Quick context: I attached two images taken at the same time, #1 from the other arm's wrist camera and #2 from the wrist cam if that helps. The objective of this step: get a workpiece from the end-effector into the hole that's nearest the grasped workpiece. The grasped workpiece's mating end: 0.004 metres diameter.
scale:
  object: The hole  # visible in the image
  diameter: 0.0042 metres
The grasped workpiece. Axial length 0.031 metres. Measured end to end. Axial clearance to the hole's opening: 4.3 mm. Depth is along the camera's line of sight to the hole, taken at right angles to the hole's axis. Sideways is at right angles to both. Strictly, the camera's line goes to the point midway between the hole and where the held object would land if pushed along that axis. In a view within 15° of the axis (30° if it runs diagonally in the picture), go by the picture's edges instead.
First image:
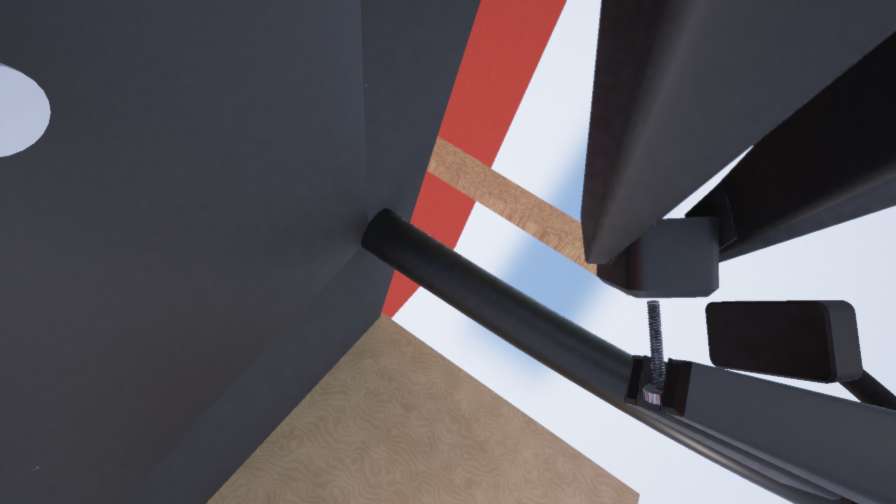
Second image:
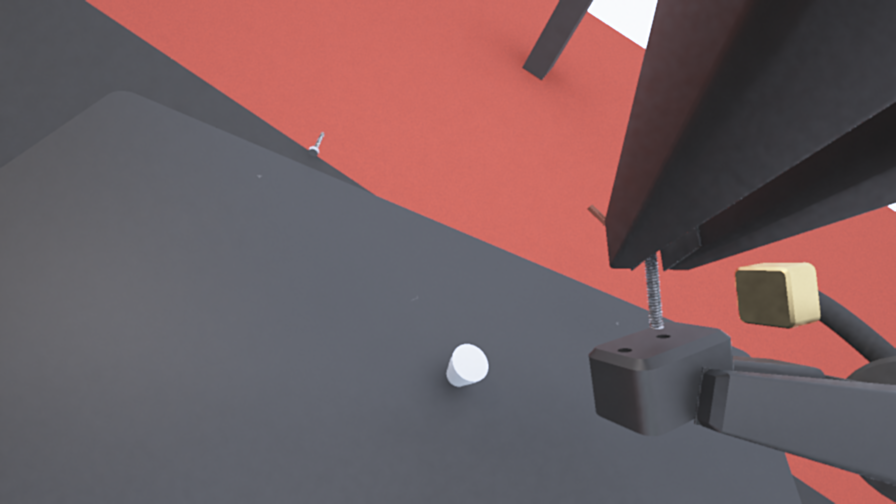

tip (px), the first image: [653, 301]
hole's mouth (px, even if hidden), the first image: [652, 289]
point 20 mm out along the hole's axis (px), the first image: [653, 355]
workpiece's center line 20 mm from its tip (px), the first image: [657, 363]
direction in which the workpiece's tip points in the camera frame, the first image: [-0.11, -0.99, -0.08]
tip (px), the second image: [656, 327]
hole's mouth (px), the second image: [663, 336]
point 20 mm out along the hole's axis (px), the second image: [656, 274]
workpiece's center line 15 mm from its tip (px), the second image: [652, 280]
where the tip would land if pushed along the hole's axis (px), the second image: [658, 340]
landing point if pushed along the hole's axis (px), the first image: [652, 287]

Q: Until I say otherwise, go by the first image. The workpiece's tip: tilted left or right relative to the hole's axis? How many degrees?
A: 3° left

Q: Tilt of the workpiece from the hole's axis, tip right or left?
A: left

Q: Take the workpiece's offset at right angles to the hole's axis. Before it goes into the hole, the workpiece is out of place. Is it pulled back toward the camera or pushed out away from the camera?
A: Pushed out

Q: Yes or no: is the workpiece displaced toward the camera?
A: No
